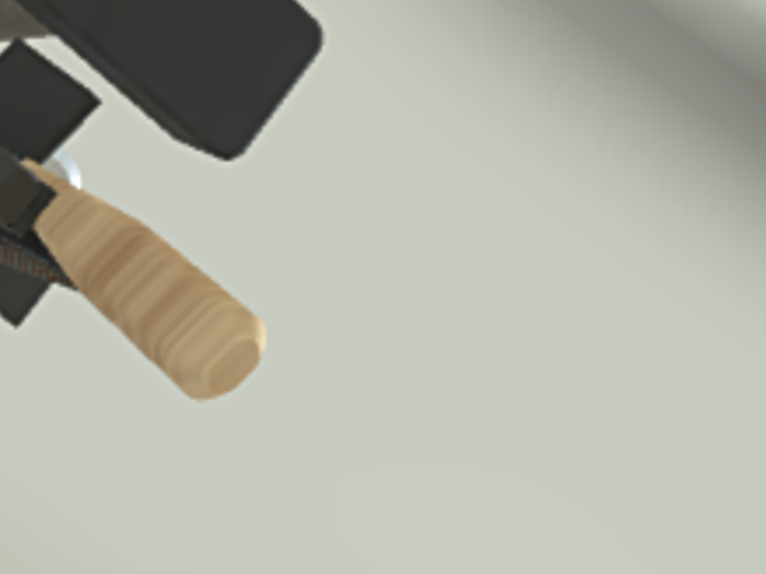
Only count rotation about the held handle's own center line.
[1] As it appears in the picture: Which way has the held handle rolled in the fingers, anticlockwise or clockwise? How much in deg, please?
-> 4.5° clockwise
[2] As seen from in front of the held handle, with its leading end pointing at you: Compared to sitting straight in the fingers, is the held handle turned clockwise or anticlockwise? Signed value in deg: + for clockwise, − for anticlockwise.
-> +4.5
